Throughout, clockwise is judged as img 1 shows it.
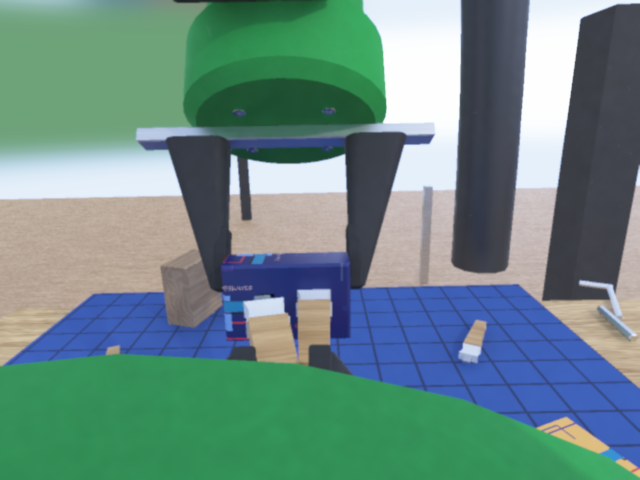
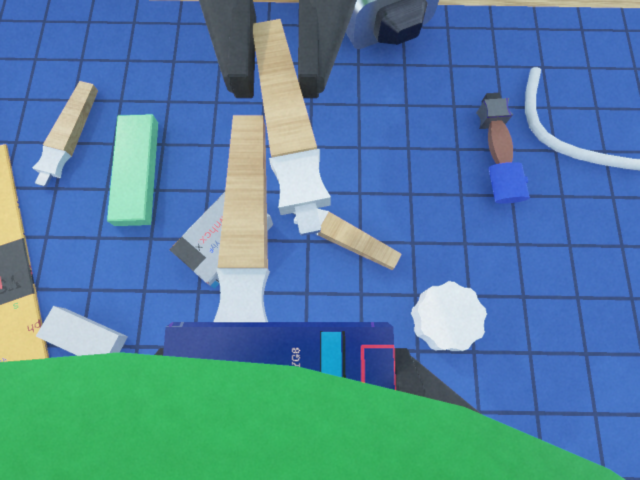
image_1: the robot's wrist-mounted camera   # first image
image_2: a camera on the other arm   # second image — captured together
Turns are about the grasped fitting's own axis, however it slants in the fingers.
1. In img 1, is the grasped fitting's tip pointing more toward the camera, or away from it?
Away
